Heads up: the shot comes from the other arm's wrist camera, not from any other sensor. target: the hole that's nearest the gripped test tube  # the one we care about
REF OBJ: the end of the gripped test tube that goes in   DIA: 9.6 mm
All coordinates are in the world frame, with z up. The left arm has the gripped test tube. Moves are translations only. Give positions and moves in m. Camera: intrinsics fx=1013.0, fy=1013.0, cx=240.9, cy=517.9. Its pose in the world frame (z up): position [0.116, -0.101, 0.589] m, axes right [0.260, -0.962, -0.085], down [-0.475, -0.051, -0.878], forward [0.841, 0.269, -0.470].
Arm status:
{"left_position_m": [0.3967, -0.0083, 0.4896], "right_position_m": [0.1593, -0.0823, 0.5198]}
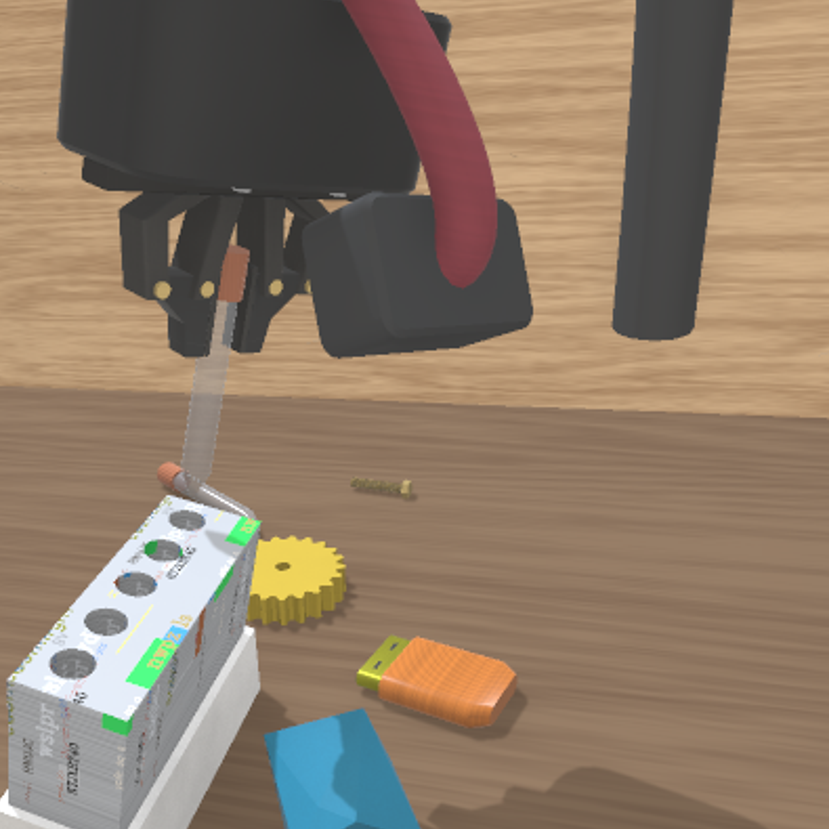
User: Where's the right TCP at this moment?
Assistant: [0.1593, -0.0823, 0.5198]
